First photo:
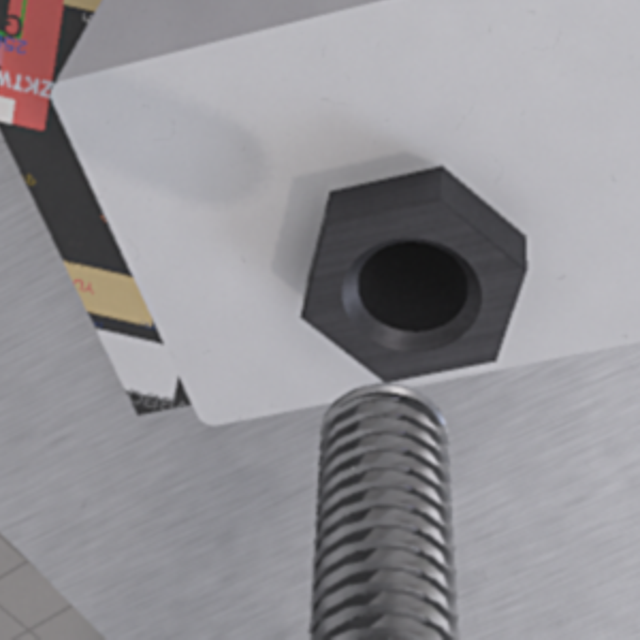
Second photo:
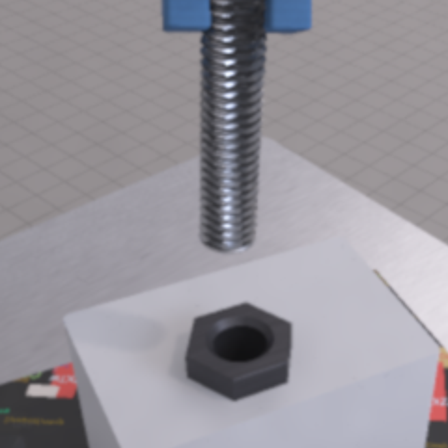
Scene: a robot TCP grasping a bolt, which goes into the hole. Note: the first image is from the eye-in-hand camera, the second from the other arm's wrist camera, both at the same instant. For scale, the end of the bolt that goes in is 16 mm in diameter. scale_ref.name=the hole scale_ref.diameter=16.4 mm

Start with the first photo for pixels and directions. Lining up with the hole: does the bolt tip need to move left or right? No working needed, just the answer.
right
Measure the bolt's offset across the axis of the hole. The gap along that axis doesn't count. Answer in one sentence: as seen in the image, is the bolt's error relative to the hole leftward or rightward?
Its error is leftward.
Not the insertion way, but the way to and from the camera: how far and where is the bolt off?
5.1 mm too close to the camera
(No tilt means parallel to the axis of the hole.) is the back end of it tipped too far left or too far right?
right
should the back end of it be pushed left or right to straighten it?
left
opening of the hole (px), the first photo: [412, 296]
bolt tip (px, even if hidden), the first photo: [384, 429]
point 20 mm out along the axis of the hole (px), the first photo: [405, 388]
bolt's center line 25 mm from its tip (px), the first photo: [384, 592]
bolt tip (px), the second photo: [227, 238]
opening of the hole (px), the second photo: [239, 338]
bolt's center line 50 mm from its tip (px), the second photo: [232, 72]
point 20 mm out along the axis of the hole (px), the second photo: [237, 287]
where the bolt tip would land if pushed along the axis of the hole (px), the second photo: [231, 327]
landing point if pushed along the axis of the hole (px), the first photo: [398, 266]
